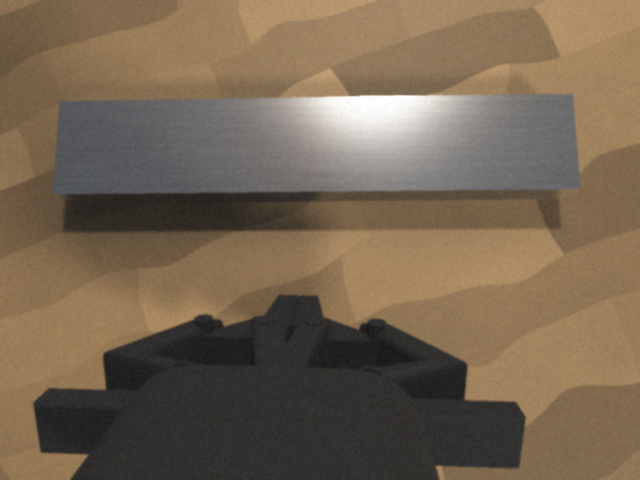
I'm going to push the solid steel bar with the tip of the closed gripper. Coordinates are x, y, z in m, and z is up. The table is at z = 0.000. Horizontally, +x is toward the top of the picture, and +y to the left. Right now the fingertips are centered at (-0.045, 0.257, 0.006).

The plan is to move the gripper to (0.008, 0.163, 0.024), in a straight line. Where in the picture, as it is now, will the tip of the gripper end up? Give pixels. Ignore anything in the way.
(638, 125)

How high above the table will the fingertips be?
0.024 m

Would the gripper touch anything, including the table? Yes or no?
No
